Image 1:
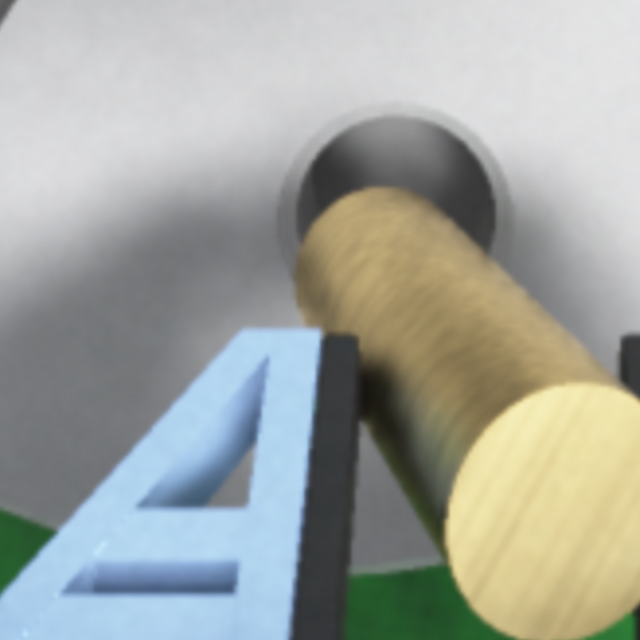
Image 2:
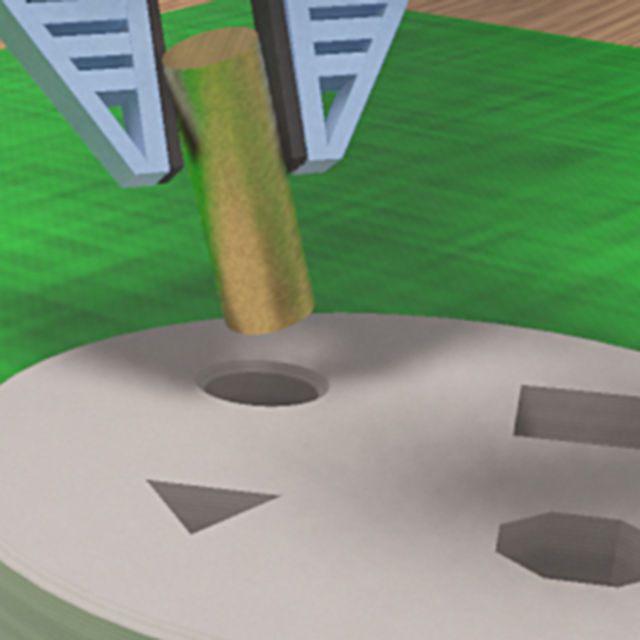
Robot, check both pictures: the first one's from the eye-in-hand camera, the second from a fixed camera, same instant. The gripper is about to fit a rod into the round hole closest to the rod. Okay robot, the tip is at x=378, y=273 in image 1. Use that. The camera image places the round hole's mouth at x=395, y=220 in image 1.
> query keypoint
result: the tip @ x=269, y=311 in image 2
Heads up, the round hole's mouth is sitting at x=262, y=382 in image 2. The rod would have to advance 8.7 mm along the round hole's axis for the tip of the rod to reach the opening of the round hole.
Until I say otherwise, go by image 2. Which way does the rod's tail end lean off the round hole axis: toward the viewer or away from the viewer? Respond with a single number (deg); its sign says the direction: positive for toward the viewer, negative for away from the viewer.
9
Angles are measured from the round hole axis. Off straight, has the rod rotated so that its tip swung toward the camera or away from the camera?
Away from the camera
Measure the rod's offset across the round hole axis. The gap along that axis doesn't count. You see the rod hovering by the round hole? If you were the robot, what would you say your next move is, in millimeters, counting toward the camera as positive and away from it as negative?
+0.8 mm
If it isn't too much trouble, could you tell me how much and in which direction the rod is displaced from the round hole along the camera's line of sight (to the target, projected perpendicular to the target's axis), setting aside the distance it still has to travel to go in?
0.8 mm away from the camera
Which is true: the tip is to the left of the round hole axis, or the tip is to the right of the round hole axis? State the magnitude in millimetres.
Right, 0.2 mm
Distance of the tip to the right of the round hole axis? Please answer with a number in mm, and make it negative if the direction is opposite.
0.2
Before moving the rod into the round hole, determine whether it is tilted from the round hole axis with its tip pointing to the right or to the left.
Right
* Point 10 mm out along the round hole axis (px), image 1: x=385, y=270
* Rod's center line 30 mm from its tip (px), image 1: x=542, y=479
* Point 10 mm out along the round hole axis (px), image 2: x=268, y=303
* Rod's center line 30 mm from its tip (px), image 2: x=215, y=75
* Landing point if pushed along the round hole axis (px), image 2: x=263, y=380
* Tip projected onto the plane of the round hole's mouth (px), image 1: x=387, y=230
